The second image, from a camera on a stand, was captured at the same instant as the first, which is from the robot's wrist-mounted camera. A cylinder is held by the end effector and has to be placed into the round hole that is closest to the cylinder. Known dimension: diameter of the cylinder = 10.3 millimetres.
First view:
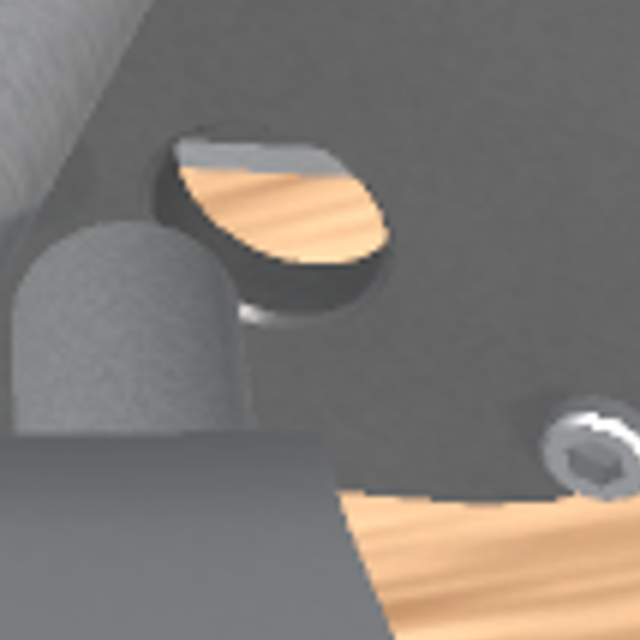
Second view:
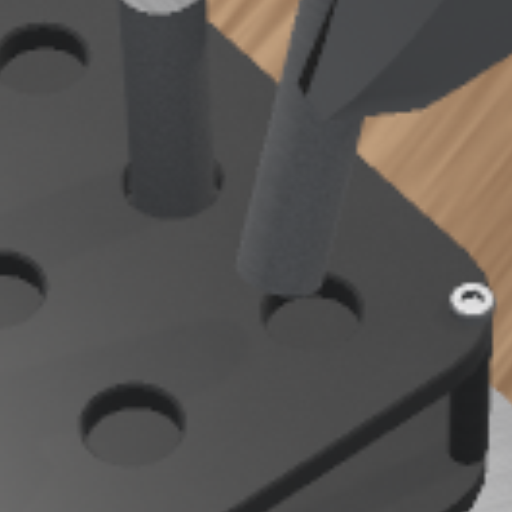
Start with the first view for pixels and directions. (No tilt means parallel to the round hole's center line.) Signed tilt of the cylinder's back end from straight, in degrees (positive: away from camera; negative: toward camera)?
-18°
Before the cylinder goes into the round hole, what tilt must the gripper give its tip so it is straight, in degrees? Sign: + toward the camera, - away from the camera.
+18°
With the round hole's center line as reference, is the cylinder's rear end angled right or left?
Right
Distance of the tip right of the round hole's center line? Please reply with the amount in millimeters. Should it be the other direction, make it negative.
-3.9
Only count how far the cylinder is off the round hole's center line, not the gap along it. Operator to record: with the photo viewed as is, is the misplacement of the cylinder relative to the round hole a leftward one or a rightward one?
Leftward
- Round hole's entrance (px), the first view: (264,228)
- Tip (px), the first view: (126,319)
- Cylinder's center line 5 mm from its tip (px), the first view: (130,381)
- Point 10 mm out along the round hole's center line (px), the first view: (197,372)
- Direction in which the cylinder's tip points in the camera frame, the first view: [-0.05, -0.43, 0.90]
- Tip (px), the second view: (279,273)
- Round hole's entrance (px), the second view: (312,310)
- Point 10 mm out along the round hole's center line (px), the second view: (311,254)
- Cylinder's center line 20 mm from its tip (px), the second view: (316,122)
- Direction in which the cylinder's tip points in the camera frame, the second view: [-0.21, 0.81, 0.54]
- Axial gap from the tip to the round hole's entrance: 8.3 mm
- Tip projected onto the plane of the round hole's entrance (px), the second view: (280,320)
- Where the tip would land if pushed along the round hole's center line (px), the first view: (184,201)
